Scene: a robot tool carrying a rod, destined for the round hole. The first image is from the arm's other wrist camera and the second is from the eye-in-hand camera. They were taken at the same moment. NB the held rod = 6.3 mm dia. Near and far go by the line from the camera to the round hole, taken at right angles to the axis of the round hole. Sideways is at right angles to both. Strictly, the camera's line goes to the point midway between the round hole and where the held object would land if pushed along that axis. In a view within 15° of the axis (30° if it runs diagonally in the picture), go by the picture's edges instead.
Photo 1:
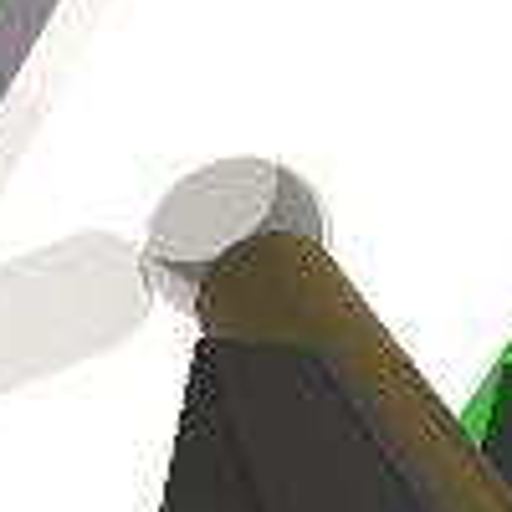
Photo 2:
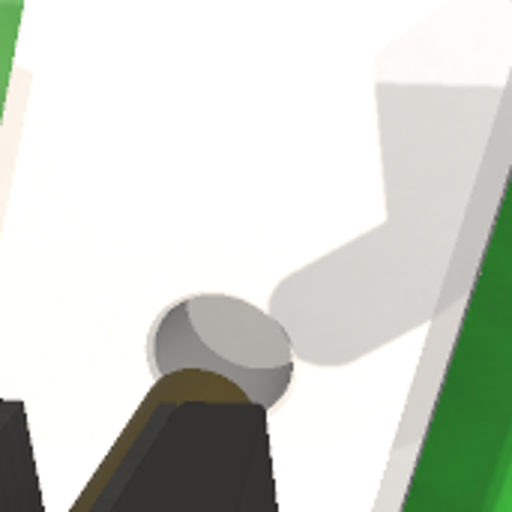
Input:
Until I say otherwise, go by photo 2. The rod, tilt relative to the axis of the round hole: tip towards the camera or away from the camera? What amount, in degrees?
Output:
0°

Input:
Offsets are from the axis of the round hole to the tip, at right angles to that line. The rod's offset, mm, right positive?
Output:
0.7 mm

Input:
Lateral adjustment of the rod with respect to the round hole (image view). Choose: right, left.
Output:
Left
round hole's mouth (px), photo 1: (235, 245)
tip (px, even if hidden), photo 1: (264, 291)
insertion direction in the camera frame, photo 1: [-0.05, -0.36, 0.93]
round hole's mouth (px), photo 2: (222, 360)
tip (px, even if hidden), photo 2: (205, 412)
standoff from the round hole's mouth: 6.1 mm
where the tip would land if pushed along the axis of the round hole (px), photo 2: (232, 367)
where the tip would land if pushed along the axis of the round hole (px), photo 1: (225, 235)

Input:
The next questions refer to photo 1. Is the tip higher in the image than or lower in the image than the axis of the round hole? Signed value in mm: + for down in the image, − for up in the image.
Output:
-0.5
